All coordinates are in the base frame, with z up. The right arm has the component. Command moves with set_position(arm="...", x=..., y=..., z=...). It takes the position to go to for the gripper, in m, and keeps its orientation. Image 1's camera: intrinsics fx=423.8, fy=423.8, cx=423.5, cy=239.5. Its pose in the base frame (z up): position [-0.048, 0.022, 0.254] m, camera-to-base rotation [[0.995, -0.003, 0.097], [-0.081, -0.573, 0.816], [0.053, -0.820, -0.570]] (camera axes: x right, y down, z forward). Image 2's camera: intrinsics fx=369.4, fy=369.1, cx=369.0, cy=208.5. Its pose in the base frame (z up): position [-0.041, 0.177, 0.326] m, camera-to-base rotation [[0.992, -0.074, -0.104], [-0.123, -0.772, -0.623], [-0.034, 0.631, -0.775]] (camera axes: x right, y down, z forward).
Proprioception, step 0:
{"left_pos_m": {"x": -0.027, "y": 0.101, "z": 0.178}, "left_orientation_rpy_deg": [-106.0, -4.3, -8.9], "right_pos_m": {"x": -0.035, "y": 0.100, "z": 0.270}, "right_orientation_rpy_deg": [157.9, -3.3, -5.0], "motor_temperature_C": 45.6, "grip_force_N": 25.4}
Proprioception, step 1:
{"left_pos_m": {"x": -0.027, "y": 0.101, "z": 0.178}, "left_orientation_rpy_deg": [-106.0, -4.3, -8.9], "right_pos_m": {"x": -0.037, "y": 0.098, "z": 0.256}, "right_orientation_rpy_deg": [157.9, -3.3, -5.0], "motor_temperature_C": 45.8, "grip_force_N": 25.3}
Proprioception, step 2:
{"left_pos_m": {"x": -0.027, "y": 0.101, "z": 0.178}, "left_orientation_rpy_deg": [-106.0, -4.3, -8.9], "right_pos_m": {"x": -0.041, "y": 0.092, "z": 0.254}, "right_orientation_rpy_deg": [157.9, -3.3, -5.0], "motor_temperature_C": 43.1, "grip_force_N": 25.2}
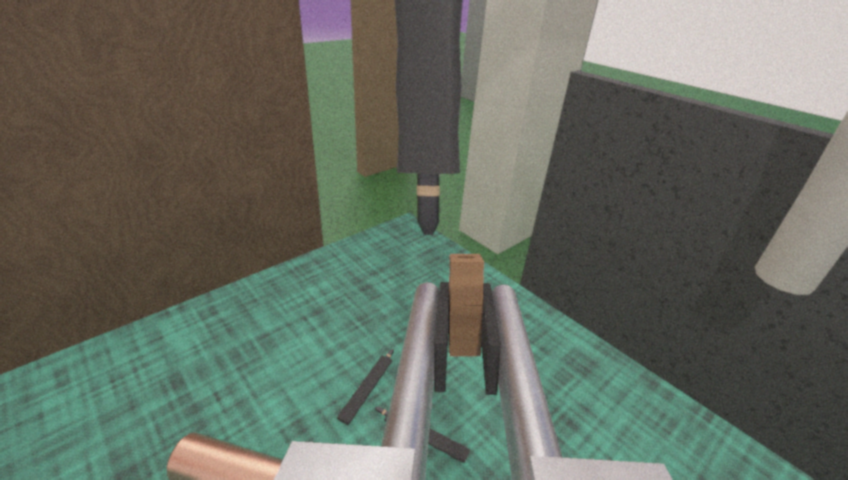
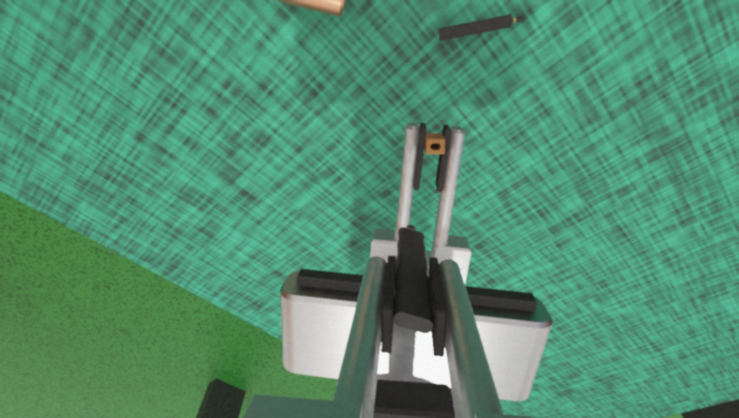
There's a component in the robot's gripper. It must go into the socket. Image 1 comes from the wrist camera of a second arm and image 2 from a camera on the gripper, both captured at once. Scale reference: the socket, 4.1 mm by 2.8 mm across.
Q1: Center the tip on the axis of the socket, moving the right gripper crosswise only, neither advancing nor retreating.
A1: set_position(arm="right", x=-0.029, y=0.119, z=0.243)
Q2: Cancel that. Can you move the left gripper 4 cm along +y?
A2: set_position(arm="left", x=-0.027, y=0.141, z=0.178)
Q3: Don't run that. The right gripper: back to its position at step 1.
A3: set_position(arm="right", x=-0.037, y=0.098, z=0.256)
